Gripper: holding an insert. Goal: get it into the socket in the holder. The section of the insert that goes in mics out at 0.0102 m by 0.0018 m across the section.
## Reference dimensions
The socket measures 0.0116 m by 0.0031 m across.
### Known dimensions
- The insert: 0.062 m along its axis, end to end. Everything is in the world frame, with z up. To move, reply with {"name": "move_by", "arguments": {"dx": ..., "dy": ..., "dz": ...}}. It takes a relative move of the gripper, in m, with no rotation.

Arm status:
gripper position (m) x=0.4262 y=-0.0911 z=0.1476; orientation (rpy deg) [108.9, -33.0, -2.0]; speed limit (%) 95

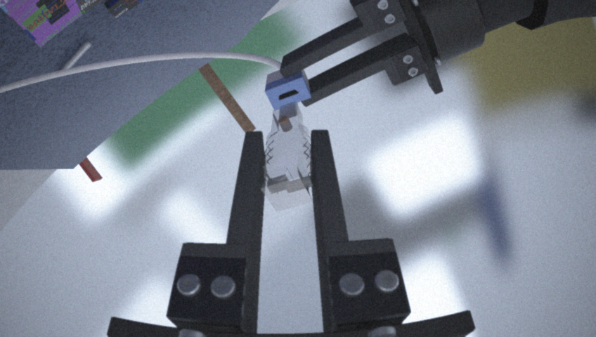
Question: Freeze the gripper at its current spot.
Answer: {"name": "move_by", "arguments": {"dx": 0.0000, "dy": 0.0000, "dz": 0.0000}}
